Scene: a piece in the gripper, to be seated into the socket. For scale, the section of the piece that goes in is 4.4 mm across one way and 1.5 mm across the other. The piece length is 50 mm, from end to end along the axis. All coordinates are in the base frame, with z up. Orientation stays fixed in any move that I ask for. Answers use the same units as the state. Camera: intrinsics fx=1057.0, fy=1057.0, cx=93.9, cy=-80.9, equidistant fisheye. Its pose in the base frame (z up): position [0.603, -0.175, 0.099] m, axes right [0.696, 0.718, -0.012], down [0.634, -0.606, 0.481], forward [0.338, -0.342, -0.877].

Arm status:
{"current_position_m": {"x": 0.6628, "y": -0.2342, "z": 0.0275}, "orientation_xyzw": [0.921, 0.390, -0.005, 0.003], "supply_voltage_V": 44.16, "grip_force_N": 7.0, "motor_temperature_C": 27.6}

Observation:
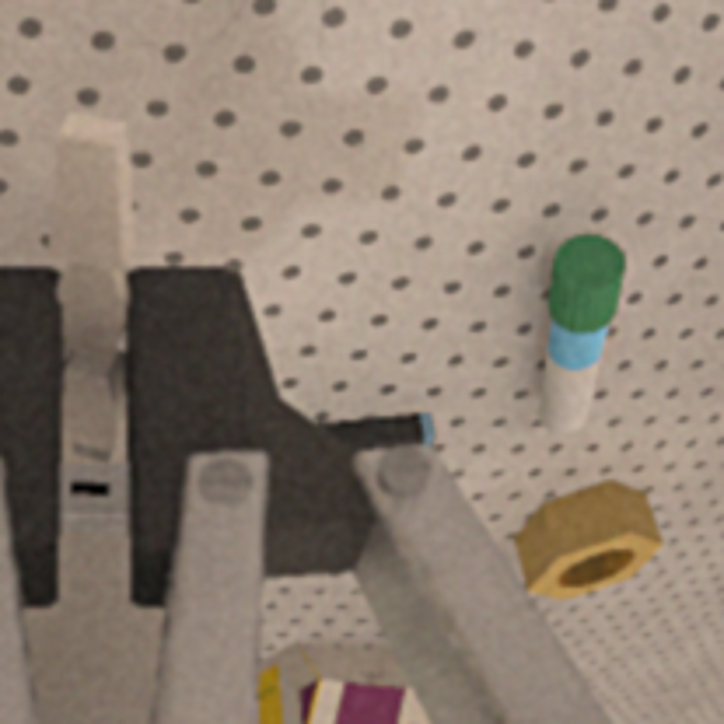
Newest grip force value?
7.0 N

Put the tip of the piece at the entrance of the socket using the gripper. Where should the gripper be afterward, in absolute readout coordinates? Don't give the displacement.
{"x": 0.6703, "y": -0.2420, "z": 0.0260}
